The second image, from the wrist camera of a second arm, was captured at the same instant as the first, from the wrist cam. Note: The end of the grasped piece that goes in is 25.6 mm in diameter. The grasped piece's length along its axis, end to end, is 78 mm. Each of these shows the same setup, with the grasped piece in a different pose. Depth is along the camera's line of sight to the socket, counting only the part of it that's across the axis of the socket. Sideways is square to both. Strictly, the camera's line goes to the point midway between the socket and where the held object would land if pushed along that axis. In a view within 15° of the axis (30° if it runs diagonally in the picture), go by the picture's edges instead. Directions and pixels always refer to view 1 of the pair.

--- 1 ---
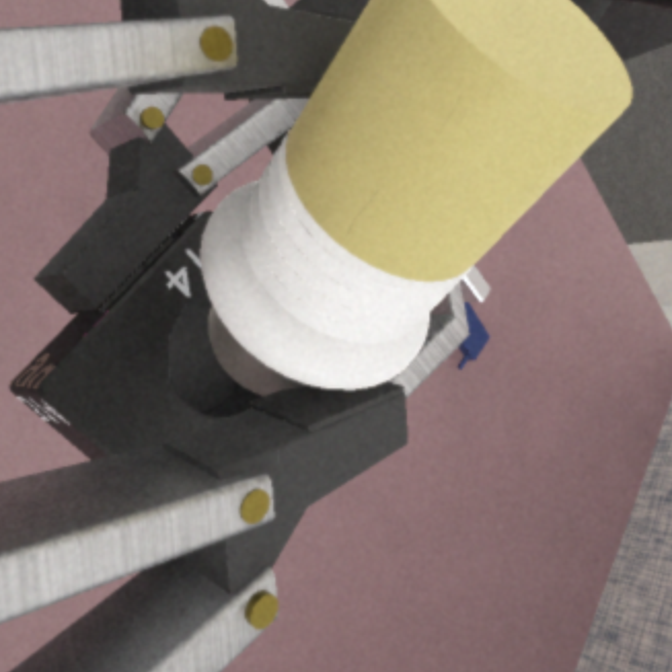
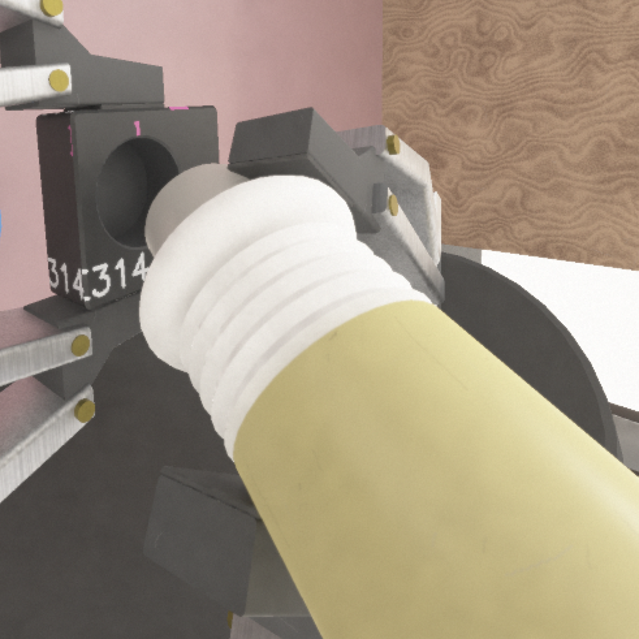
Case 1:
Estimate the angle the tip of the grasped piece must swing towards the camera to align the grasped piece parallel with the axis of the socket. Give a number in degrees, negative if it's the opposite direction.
7.9

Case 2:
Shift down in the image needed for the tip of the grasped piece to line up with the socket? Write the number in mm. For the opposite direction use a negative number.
2.4

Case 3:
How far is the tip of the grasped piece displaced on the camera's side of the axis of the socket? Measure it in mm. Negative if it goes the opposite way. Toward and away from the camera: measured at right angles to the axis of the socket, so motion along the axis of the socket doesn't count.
2.1
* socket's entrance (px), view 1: (230, 350)
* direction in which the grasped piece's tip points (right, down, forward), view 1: [-0.52, 0.63, 0.58]

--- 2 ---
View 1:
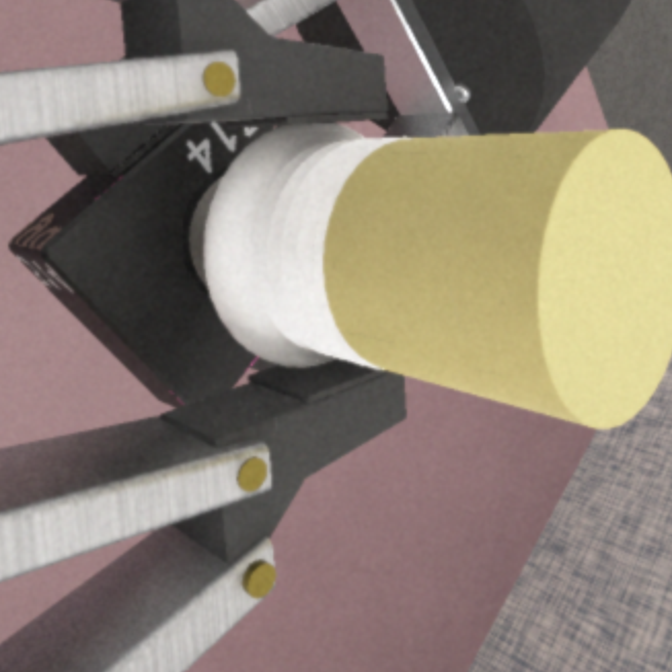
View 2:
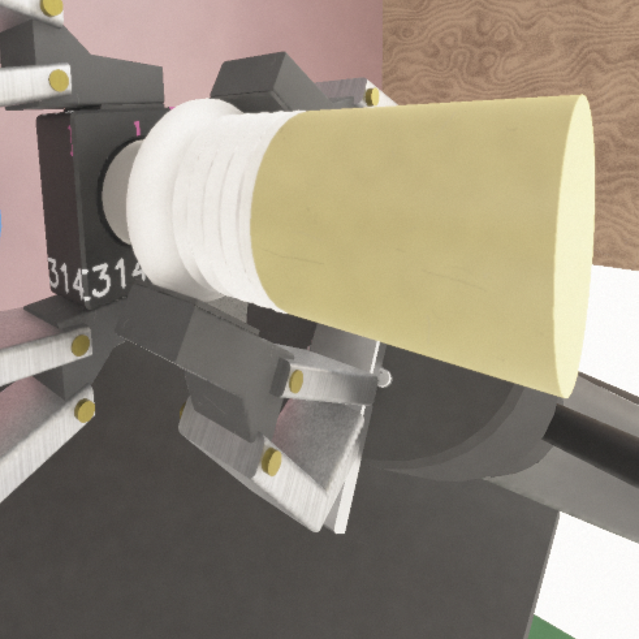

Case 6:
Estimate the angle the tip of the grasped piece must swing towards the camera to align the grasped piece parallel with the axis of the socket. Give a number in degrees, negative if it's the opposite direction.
0.0

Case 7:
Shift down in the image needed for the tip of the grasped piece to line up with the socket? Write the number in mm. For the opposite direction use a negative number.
0.0

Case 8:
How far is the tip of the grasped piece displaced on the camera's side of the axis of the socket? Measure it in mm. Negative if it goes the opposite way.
0.0
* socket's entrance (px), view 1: (247, 235)
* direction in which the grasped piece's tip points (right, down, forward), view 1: [-0.72, -0.02, 0.70]

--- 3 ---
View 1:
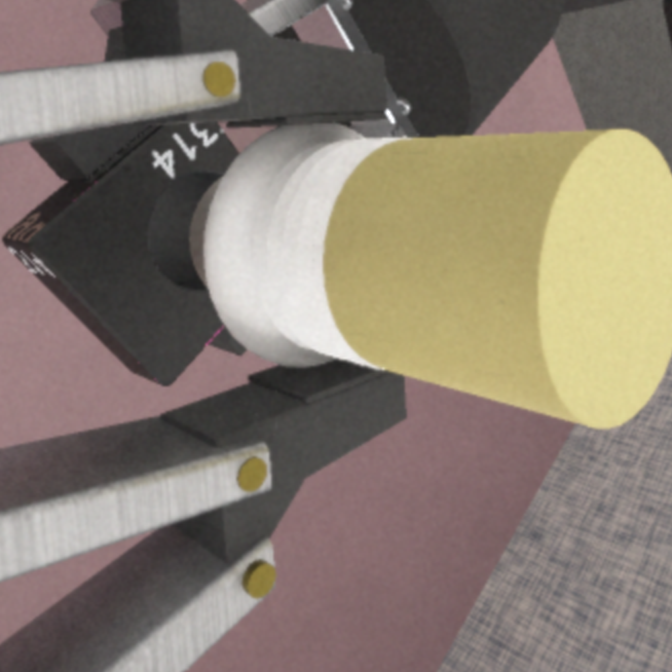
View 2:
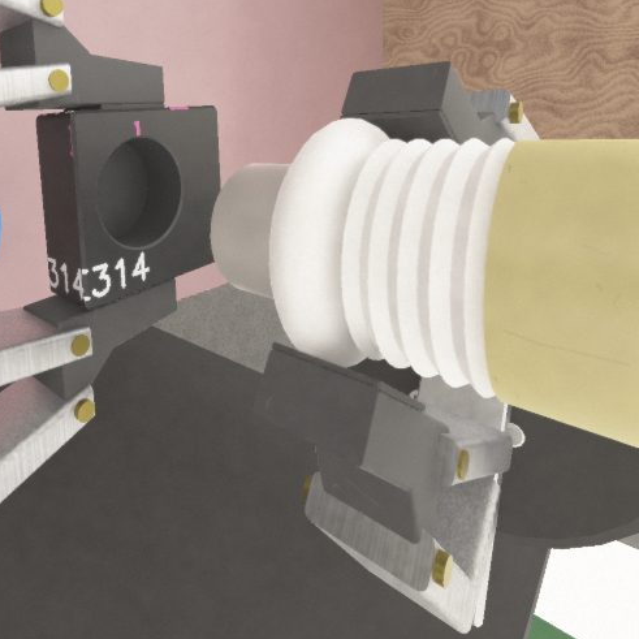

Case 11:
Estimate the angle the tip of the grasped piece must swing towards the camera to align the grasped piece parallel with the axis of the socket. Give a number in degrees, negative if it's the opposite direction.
0.0

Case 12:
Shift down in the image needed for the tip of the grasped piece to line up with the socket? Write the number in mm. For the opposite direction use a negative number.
0.1

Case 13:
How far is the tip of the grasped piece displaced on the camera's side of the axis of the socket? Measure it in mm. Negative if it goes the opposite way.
7.1
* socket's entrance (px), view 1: (206, 230)
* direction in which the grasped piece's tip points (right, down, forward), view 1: [-0.72, -0.02, 0.70]

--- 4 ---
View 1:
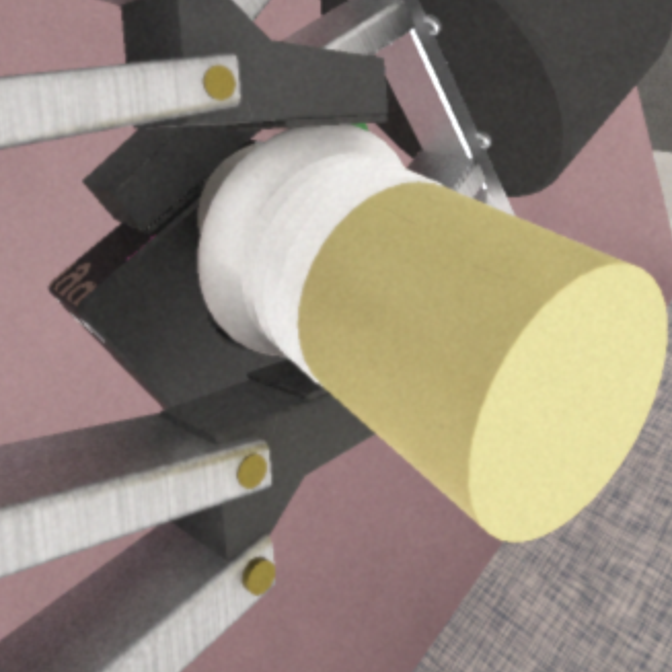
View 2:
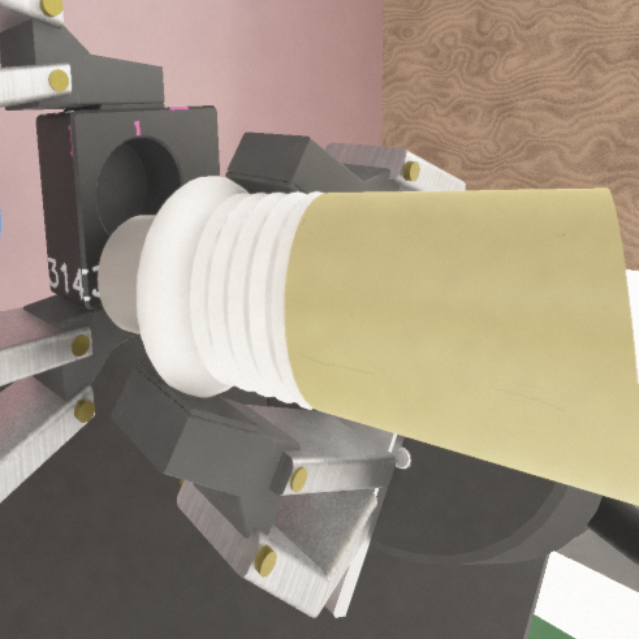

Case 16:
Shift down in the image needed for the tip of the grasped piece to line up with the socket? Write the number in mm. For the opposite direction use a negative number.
14.0

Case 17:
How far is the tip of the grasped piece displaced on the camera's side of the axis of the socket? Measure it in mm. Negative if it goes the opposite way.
11.4
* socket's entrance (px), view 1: (266, 285)
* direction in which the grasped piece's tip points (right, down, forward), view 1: [-0.63, -0.28, 0.73]

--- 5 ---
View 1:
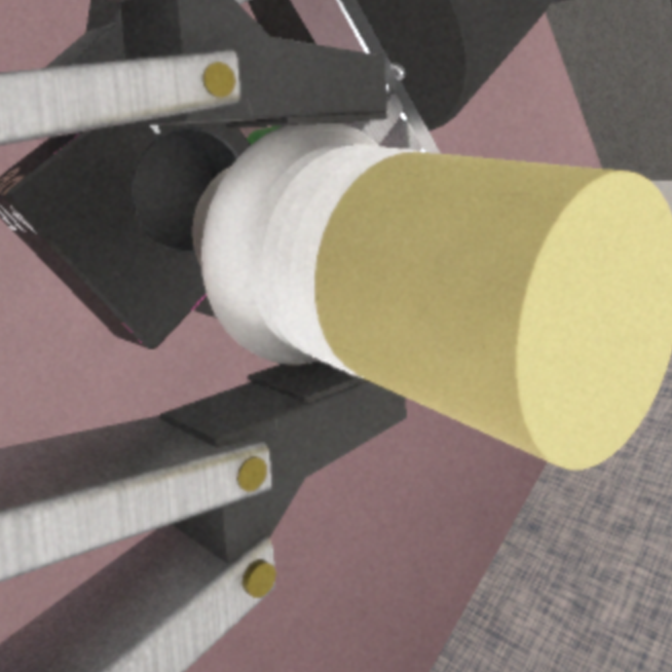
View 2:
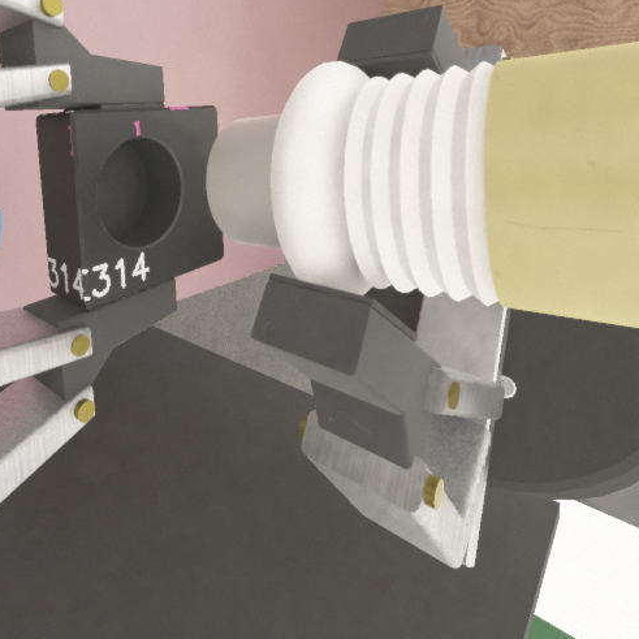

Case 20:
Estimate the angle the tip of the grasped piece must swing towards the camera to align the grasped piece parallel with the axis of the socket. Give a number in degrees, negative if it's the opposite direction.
1.7

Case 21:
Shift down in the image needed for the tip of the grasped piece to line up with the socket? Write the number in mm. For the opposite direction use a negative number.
-6.4

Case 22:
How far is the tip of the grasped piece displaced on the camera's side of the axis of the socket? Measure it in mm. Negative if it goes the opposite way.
1.3
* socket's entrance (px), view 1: (193, 190)
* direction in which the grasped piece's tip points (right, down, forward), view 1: [-0.69, -0.10, 0.72]
